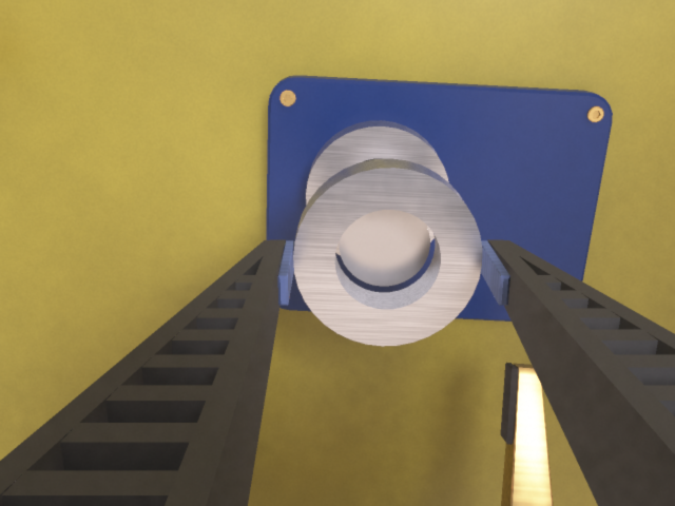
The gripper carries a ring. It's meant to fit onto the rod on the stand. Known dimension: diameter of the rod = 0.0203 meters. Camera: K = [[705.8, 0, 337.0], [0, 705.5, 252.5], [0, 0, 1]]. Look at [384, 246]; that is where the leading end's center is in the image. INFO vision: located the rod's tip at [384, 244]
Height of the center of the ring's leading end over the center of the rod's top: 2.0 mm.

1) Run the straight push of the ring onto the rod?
Yes. It's lined up and straight, so slide it straight on.

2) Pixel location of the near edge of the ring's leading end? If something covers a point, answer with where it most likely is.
[372, 159]

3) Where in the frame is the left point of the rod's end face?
[339, 250]

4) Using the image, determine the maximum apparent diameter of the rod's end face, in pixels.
91 px

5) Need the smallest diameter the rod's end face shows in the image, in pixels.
85 px

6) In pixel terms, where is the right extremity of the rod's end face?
[429, 237]

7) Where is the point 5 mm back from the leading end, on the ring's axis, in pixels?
[386, 253]

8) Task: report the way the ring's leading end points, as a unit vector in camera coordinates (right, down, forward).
[0.00, -0.32, 0.95]

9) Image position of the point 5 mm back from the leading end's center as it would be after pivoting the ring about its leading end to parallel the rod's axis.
[386, 254]

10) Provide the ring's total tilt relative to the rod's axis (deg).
2 degrees
